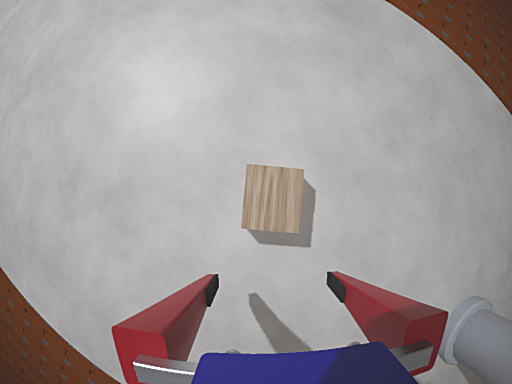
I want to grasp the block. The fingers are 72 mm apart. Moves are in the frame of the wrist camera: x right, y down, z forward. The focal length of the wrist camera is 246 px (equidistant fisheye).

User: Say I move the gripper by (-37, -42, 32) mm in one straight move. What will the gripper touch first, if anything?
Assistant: The block
